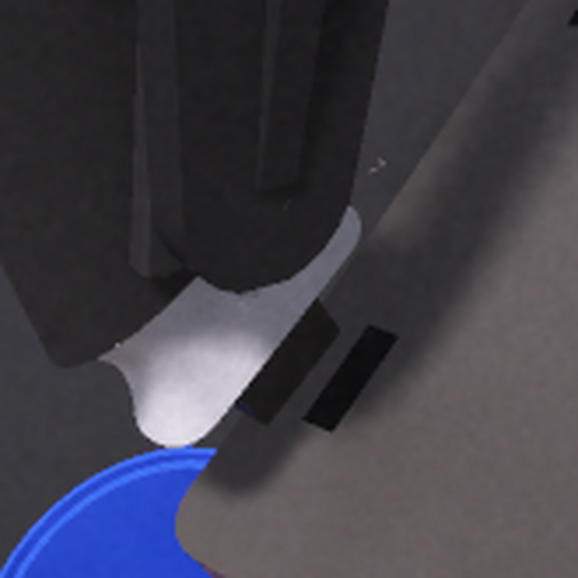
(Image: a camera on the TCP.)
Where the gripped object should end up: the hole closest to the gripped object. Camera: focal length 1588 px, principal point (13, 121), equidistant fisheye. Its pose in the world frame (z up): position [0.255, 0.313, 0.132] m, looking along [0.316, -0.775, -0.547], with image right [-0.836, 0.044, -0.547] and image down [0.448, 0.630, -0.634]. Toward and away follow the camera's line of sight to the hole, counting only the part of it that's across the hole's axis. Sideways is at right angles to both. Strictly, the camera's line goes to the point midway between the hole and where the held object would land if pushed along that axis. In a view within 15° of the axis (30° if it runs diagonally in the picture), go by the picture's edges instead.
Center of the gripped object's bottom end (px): (290, 372)
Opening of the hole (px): (350, 377)
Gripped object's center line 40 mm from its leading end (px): (48, 63)
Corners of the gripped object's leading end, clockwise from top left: (312, 320), (339, 334), (268, 425), (242, 410)
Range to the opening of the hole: 14.1 cm
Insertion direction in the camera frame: [0.55, 0.63, 0.55]
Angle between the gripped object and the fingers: 36 degrees
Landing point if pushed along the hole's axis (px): (324, 413)
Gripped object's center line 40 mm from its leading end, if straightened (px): (35, 60)

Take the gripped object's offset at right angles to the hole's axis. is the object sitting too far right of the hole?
no

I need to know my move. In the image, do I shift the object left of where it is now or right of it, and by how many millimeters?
Right of it, 3.8 mm

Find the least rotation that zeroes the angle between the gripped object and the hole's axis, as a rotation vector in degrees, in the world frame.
[2, 1, 0]

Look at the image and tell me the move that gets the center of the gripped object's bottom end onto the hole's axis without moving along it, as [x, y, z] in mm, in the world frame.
[-3.1, -2.5, 0.0]

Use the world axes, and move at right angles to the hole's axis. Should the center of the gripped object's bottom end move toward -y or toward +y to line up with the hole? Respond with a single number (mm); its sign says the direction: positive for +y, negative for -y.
-2.5

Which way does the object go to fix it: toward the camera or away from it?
Away from the camera, 1.3 mm.

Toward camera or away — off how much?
1.3 mm toward the camera.

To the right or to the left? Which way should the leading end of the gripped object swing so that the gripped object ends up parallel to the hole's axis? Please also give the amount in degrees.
Right, 1 degree

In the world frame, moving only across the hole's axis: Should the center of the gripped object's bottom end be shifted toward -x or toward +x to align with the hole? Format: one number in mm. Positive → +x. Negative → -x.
-3.1

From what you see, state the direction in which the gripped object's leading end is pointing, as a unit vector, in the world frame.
[0.02, -0.03, -1.00]

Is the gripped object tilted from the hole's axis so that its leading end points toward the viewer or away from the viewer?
Away

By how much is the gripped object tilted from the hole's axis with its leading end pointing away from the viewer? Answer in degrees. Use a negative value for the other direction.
2

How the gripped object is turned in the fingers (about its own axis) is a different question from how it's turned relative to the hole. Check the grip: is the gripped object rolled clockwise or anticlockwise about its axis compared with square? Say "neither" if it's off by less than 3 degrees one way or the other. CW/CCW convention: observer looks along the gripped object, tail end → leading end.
Anticlockwise
